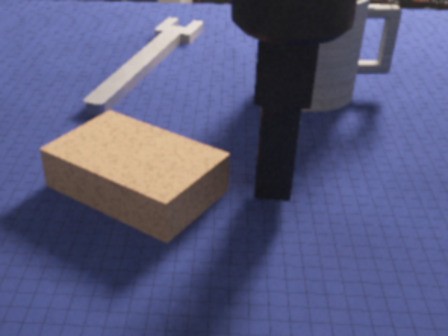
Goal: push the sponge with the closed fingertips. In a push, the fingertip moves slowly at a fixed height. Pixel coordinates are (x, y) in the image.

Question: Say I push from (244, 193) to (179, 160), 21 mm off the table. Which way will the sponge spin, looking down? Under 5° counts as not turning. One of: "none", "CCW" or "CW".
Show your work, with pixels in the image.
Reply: In the image, it goes mostly left.
The center of mass is at (135, 170). Projected to the push's height, it's at (134, 160).
The push's line passes above the center of mass.
Pushing left, above the center of mass, turns it counterclockwise.
Answer: CCW
